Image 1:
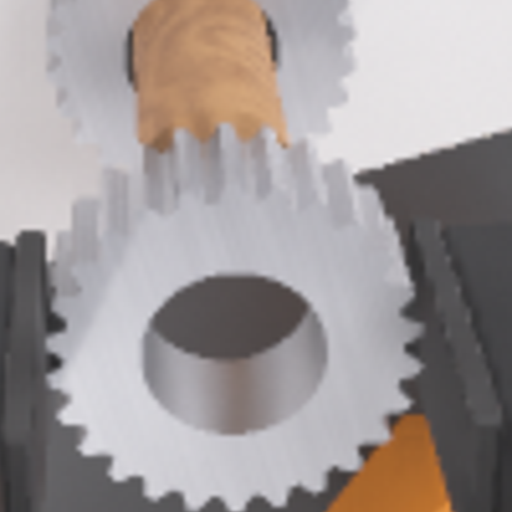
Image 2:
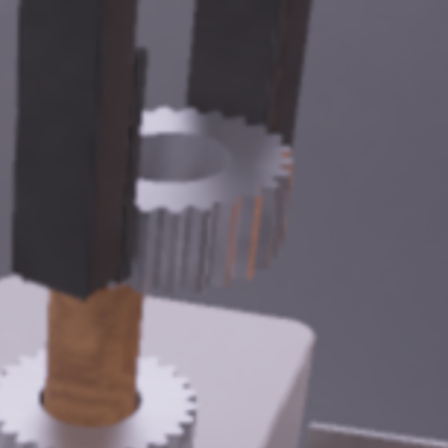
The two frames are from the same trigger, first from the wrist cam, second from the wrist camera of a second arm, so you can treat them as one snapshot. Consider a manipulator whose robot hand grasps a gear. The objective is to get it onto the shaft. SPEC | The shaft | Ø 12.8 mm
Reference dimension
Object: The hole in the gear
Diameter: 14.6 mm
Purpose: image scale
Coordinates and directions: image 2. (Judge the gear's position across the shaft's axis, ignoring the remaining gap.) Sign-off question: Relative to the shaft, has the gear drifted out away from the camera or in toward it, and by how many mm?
In toward the camera, 4.1 mm
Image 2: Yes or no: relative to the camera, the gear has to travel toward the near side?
No
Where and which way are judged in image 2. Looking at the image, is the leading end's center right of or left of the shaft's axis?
right
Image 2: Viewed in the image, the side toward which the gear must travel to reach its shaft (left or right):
Left
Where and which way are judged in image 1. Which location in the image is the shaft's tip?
(217, 180)
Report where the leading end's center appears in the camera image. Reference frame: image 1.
(226, 284)
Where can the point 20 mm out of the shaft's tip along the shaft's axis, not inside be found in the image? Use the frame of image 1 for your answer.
(232, 303)
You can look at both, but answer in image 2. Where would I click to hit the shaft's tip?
(99, 230)
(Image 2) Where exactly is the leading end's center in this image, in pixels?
(163, 237)
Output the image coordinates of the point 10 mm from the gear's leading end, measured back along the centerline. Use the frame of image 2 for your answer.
(168, 165)
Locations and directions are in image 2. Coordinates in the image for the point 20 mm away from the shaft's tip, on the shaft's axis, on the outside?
(108, 85)
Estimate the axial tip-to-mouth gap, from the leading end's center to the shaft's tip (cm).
0.13
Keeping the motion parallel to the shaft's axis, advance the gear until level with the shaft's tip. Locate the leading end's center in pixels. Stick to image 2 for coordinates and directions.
(162, 246)
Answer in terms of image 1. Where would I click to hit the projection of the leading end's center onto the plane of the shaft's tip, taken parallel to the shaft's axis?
(225, 277)
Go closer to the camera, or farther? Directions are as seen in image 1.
Closer.
